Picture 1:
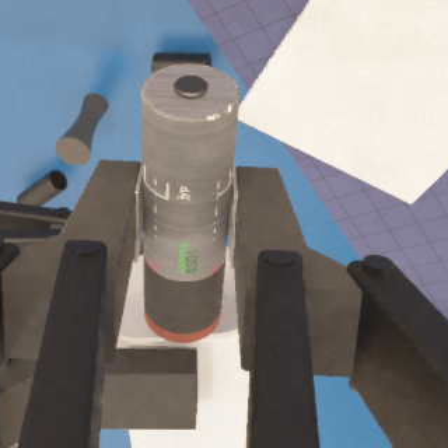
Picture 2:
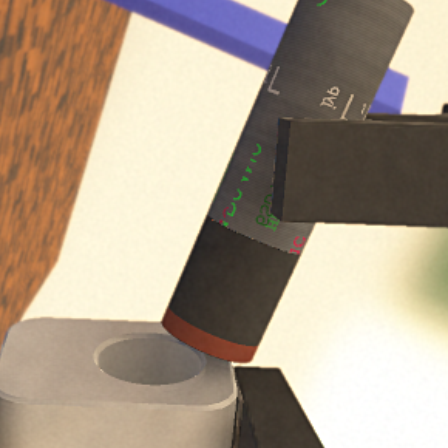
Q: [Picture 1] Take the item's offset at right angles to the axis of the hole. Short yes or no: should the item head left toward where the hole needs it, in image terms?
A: No

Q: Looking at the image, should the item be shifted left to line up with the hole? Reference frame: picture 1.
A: No

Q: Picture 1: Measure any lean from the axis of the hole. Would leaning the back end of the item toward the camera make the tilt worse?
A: Yes

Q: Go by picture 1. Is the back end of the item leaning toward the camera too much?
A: Yes

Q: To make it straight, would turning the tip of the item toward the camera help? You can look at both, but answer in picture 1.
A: Yes

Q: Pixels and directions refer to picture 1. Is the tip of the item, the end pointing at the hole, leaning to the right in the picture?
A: No

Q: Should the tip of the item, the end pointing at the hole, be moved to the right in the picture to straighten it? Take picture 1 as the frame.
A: Yes

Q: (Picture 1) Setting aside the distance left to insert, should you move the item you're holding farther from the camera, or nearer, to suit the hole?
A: Farther

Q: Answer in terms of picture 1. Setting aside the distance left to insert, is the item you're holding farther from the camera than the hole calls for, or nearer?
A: Nearer

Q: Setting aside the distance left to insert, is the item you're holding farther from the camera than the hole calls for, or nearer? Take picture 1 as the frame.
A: Nearer
